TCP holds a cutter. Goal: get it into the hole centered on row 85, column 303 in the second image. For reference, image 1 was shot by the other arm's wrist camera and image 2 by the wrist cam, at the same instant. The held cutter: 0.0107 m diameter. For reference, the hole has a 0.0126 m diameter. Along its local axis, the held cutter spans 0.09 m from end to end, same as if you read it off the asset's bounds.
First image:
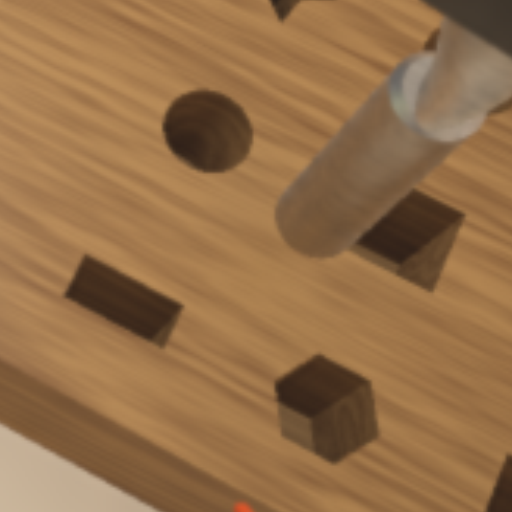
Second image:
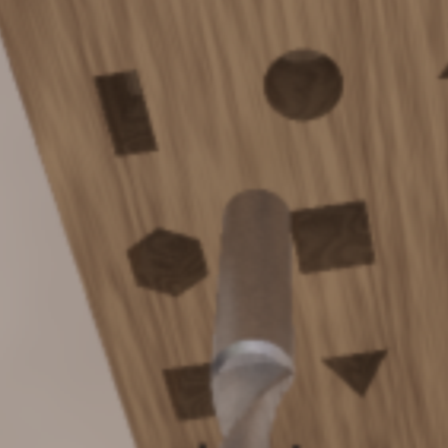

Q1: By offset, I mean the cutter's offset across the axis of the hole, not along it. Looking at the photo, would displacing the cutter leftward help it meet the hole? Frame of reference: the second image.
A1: No

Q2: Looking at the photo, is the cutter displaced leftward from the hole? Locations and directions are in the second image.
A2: Yes

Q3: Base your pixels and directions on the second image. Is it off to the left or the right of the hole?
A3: left

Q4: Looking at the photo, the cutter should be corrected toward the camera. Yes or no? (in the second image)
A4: Yes

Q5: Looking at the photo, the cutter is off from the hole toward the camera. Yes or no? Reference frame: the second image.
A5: No
